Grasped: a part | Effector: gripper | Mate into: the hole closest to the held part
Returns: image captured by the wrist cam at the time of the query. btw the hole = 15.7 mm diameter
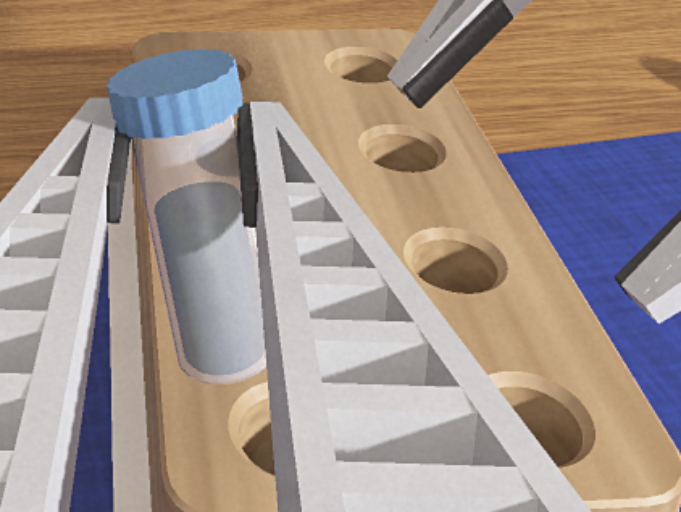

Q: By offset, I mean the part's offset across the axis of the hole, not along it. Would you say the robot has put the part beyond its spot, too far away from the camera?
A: Yes

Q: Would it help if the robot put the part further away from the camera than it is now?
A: No

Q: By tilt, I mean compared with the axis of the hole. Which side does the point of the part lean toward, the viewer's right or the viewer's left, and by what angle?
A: The viewer's right, 13°

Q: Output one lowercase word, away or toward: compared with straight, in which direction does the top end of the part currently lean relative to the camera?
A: away

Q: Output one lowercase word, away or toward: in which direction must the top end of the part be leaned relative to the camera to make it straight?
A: toward

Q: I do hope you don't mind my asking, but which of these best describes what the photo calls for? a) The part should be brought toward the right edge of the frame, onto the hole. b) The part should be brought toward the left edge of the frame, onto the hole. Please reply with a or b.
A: a

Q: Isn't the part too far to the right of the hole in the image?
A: No
